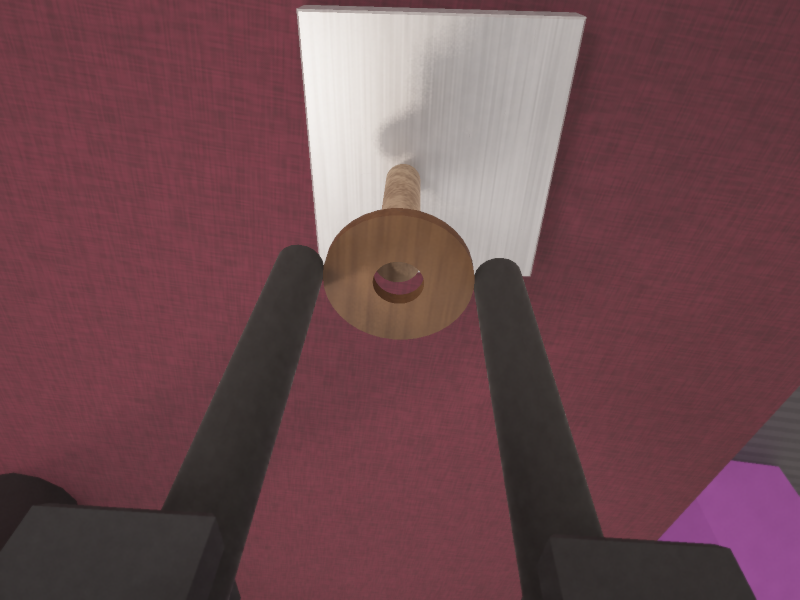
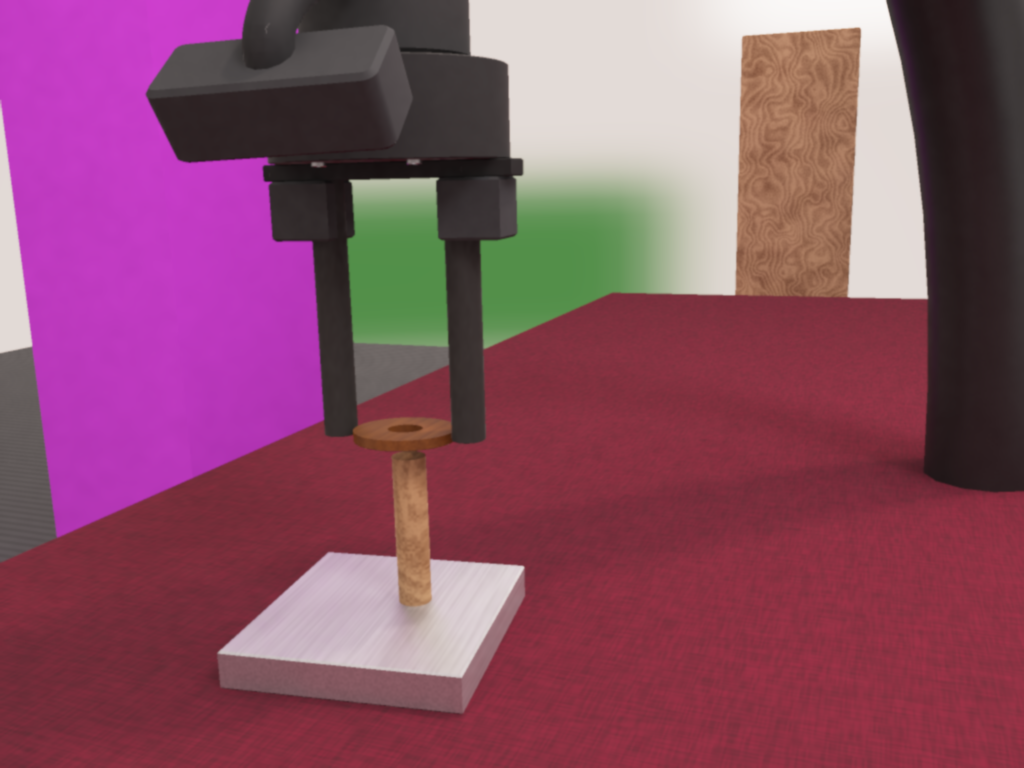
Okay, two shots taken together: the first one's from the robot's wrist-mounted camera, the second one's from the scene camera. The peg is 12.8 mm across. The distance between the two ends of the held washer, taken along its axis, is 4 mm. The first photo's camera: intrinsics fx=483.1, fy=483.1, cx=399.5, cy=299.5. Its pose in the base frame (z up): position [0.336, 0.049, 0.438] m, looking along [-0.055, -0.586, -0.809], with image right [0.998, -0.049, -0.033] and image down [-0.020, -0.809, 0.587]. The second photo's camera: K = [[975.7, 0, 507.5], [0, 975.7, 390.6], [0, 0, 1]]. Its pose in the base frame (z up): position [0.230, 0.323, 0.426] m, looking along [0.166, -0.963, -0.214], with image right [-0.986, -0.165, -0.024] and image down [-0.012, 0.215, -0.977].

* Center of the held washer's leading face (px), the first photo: [398, 274]
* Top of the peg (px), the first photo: [397, 262]
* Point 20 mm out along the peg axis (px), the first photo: [394, 306]
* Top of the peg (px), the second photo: [408, 455]
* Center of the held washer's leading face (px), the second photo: [405, 439]
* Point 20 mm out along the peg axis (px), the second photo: [406, 403]
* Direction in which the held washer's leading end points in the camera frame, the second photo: [0.01, 0.98, 0.19]
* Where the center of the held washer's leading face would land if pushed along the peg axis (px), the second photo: [406, 455]
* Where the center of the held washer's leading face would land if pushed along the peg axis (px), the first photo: [399, 261]
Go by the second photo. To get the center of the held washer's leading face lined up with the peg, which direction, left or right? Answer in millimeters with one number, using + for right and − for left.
1
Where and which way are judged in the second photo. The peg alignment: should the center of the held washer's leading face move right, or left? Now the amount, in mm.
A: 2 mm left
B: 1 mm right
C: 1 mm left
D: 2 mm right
B
